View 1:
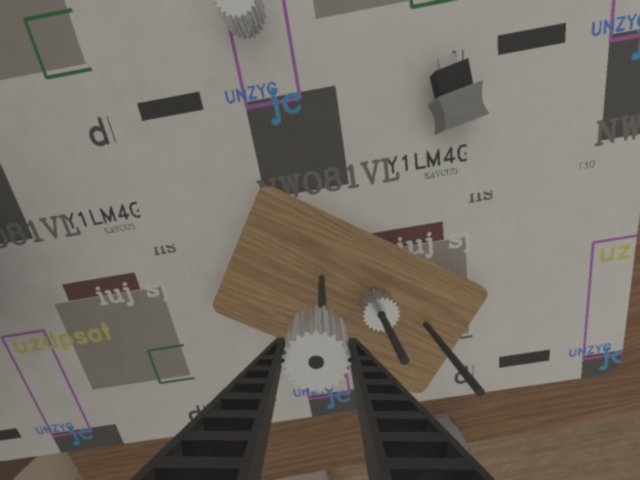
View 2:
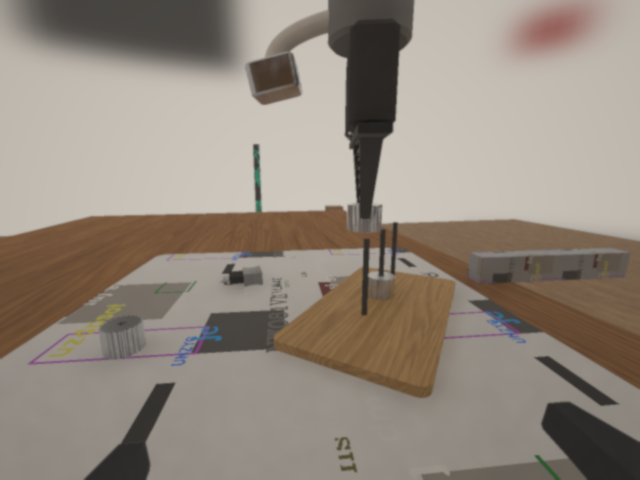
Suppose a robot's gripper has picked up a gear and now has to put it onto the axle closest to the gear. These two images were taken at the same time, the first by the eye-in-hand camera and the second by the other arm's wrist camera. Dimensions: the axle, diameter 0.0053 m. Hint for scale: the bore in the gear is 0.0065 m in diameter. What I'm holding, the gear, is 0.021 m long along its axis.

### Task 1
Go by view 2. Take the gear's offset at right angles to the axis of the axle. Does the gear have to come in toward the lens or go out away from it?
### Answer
out
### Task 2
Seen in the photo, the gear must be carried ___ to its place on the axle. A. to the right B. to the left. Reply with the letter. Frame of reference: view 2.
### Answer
A
